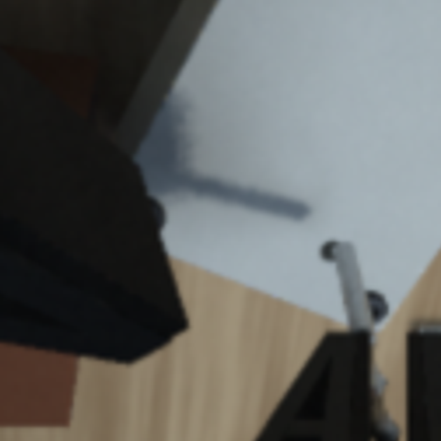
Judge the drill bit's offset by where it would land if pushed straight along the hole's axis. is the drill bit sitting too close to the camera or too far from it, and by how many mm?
too close to the camera, 5.7 mm
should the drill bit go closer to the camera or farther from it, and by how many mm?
farther from the camera, 5.7 mm
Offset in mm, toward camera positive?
5.7 mm
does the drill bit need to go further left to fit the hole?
yes
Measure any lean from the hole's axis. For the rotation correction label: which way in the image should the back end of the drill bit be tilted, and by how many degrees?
Right, 3°
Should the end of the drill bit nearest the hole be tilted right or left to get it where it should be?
left
